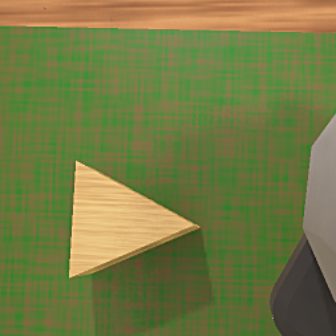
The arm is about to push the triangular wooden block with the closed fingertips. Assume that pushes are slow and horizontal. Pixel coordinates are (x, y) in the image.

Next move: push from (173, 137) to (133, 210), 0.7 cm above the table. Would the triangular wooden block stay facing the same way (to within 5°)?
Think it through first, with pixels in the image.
In the image, it goes mostly down.
The center of mass is at (122, 222). Projected to the push's height, it's at (127, 223).
The push's line passes through the center of mass.
Pushing down, through the center of mass, slides it with almost no turn.
Answer: Yes
